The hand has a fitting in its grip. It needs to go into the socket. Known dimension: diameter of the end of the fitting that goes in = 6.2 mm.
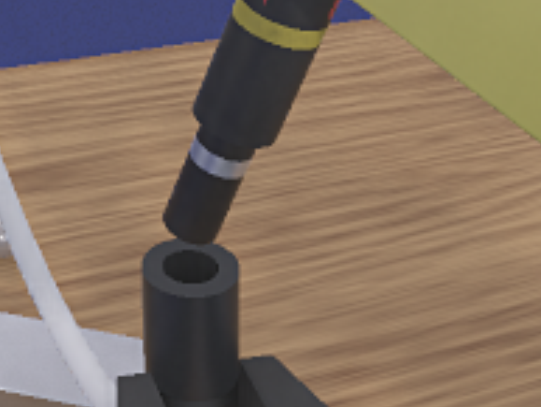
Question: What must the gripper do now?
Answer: Tilt the fitting's tail end 19.1° left, pivoting on its tip. Shift the fitting 6.3 mm farther from the camera. Then slide it straight in.
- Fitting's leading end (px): (189, 226)
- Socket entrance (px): (190, 266)
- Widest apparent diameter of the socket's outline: 57 px
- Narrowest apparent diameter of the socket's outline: 33 px
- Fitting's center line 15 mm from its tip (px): (236, 117)
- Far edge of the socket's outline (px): (190, 250)
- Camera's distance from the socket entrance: 14.7 cm
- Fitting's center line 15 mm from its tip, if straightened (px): (187, 108)
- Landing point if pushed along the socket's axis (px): (189, 300)
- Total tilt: 19.1°
